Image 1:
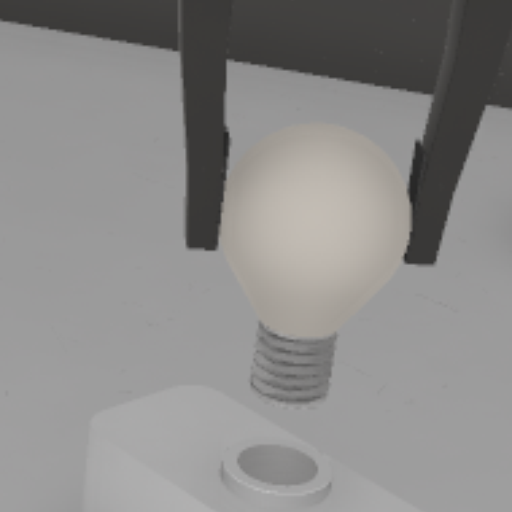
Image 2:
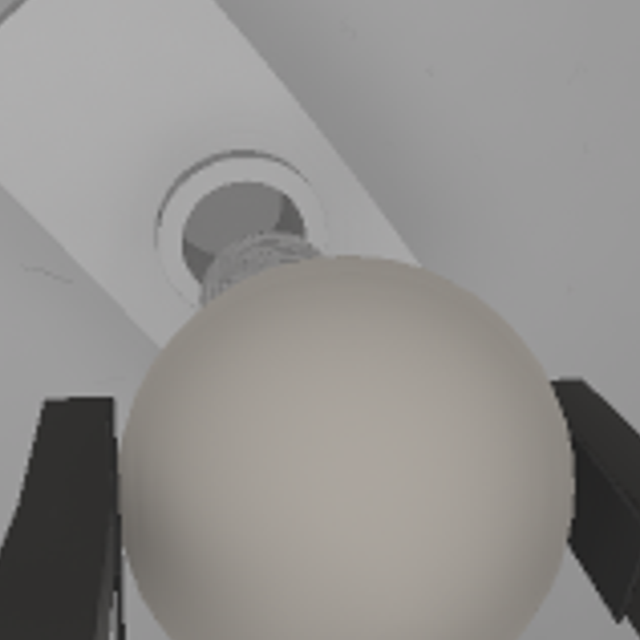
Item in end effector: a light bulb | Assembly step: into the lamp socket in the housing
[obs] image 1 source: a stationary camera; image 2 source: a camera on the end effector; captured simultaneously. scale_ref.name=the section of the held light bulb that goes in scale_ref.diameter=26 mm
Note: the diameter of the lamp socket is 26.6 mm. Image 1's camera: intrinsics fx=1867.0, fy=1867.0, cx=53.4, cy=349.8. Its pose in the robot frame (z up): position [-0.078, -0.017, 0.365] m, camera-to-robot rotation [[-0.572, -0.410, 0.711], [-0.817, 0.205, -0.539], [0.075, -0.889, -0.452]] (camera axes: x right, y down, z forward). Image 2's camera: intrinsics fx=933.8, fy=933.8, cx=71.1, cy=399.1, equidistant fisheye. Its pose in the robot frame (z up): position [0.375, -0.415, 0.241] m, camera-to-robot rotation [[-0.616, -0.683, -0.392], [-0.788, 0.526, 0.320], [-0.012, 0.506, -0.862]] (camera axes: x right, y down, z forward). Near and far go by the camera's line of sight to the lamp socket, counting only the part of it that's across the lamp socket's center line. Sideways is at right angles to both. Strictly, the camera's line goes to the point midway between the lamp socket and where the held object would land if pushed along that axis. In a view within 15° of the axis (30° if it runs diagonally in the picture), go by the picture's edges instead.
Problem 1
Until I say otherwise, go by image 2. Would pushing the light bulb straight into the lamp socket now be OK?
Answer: Yes. It's lined up and straight, so guide it straight in.
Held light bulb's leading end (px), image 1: (288,391)
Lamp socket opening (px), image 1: (277,464)
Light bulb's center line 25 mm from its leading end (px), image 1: (298,321)
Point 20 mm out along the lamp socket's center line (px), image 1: (285,411)
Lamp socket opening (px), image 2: (244,241)
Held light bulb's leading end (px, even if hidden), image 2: (266,294)
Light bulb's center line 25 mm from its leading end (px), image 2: (293,358)
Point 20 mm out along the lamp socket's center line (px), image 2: (260,279)
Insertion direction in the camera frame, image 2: [0.01, -0.51, 0.86]
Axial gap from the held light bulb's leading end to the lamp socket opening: 27 mm
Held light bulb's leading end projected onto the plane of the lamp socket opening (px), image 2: (243,241)
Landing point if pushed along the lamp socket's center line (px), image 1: (277,464)
